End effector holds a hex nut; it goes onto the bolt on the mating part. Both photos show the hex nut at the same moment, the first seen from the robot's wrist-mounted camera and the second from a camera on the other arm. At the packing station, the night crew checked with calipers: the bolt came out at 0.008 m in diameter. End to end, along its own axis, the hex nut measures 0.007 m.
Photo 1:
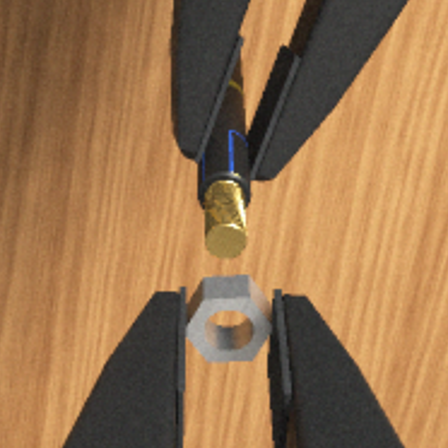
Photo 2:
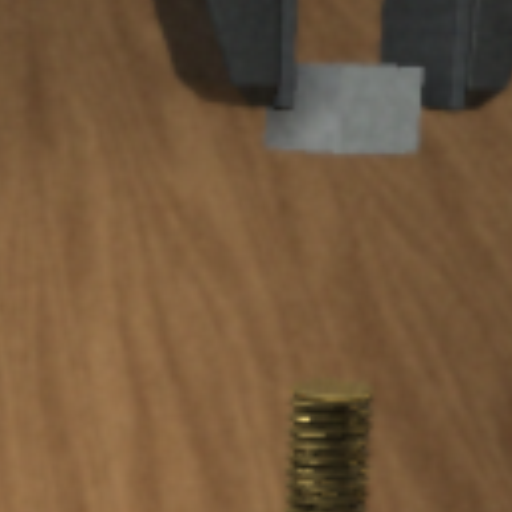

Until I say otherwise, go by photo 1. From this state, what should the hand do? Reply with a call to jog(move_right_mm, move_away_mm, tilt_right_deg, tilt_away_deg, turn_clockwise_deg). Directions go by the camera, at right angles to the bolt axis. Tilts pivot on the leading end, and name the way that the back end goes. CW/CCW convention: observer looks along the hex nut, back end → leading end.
jog(0.0, 0.0, 0, 0, 0)

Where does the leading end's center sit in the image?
(227, 306)

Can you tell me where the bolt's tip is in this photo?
(225, 242)

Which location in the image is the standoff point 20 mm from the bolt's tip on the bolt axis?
(227, 306)

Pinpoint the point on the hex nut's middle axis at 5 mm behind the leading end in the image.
(228, 324)

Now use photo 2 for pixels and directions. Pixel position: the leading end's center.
(342, 151)

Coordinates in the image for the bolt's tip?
(331, 386)

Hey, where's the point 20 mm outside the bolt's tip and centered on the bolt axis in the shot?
(342, 152)

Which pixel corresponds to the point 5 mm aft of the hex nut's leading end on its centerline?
(345, 88)

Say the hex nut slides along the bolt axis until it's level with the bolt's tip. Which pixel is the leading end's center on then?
(331, 386)

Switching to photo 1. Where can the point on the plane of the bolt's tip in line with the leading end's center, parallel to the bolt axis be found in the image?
(225, 242)
